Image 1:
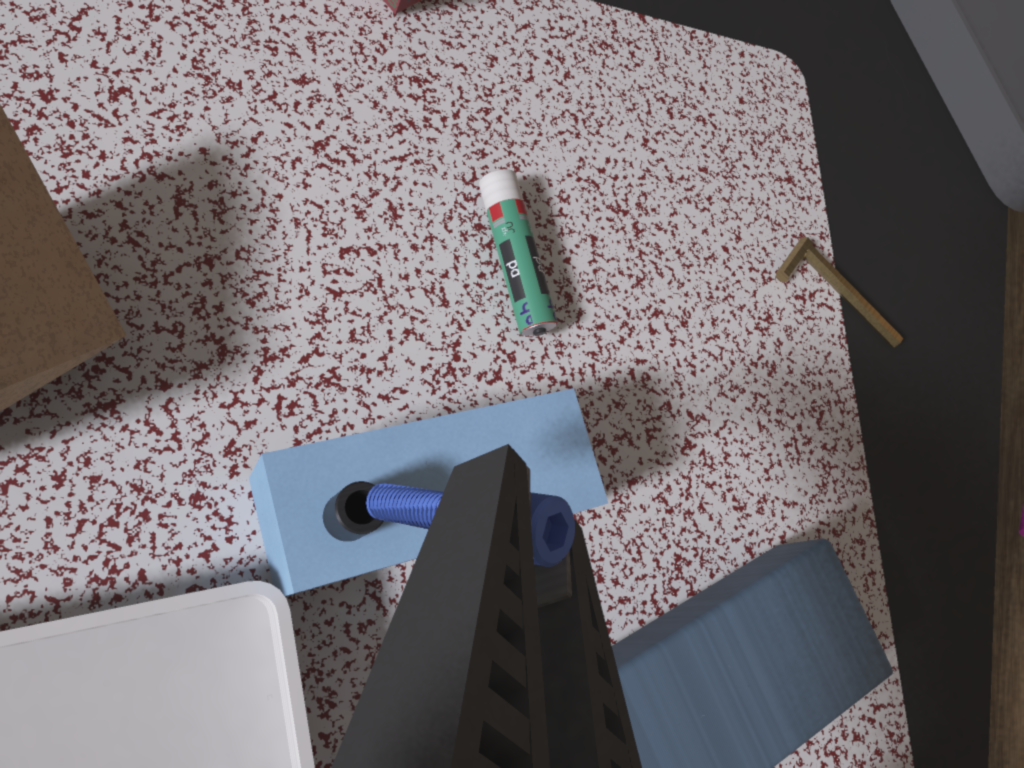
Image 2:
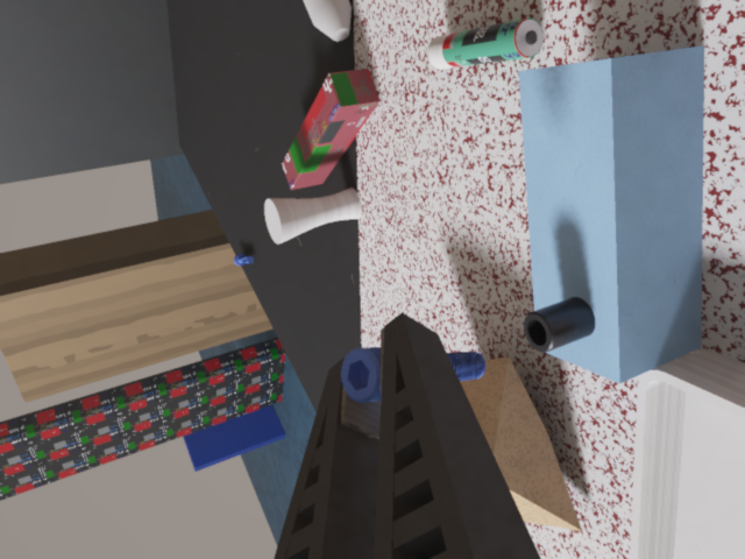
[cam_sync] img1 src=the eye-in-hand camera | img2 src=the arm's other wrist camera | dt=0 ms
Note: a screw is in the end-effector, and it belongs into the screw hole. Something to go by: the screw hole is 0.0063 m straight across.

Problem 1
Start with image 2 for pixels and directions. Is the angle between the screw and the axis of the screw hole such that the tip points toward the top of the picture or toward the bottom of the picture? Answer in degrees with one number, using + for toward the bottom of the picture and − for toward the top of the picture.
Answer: +8
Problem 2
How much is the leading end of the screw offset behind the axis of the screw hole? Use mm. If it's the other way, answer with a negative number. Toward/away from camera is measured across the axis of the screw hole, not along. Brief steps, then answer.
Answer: Image 2: tip at [474, 365], screw hole at [537, 332]
Image 1: tip at [380, 500], screw hole at [362, 507]
Let g be the gap along the axis, d the offset away from image 2's camera, and s the offset downward in image 2
s ≈ 1.8 mm
In image 2 it looks 14.7 mm out along the axis: 0.8 g + 0.6 d = 14.7
In image 1 it looks 0.8 mm across the axis (down is positive): -0.98 d + 0.18 s = 0.8
Solving: g = 18.7 mm, d = -0.5 mm
Answer: -0.5
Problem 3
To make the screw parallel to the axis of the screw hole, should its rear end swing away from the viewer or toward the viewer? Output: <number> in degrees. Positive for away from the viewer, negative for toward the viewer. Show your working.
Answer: If it were straight, the screw would be seen about 59° from end-on
It's seen about 32° from end-on
Its rear end leans 59 - 32 = 27° toward the viewer, so its tip points away from the viewer
Answer: +27
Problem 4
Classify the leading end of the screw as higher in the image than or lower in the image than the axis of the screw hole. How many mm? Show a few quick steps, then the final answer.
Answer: Tip at [474, 365], screw hole at [537, 332]
Gap along the axis ≈ 18.7 mm
Pushed straight in, it lands at [541, 339]
Its miss has a component of 8.1 px toward the bottom of the picture
Scale that way ≈ 4.49 px/mm
Offset = 8.1 / 4.49 = 1.8 mm
Answer: 1.8 mm lower
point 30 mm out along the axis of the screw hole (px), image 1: [404, 479]
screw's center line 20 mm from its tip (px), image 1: [466, 516]
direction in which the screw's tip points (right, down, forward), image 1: [-0.73, -0.02, 0.68]
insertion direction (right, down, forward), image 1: [-0.37, 0.26, 0.89]
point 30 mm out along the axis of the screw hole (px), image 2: [426, 373]
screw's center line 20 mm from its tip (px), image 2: [417, 370]
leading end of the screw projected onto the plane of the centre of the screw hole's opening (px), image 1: [356, 515]
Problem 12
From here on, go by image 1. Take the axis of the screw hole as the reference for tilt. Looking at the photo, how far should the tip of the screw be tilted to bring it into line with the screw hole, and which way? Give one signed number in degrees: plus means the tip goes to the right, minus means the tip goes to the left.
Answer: 26°
